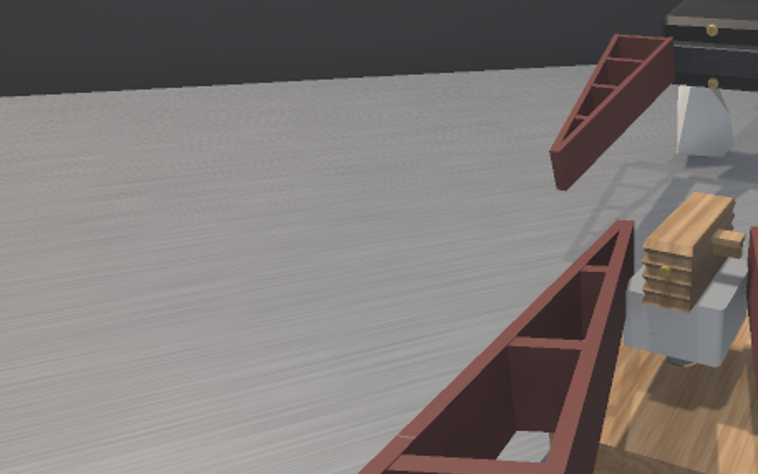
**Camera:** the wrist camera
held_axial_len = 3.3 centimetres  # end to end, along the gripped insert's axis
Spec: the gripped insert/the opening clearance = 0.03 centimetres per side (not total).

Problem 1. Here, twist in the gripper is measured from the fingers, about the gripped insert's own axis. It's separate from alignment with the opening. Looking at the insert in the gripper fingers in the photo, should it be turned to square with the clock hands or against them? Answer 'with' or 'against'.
against
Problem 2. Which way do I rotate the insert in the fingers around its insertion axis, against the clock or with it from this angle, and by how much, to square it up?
Against the clock, 18°
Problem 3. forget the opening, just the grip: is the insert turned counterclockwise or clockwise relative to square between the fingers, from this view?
clockwise
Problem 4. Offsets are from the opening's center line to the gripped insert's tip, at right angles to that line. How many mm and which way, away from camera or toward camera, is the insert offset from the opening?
9 mm toward the camera.
